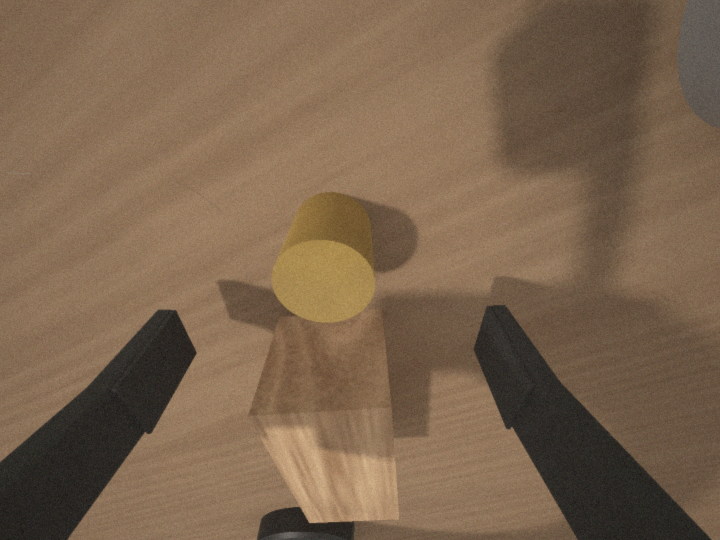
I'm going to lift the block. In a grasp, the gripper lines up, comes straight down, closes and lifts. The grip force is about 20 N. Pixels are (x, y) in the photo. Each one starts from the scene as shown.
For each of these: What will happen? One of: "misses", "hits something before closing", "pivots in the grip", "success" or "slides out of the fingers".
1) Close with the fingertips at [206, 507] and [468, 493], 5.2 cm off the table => misses
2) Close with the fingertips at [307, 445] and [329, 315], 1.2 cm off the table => hits something before closing
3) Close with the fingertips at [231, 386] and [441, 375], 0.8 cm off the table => success
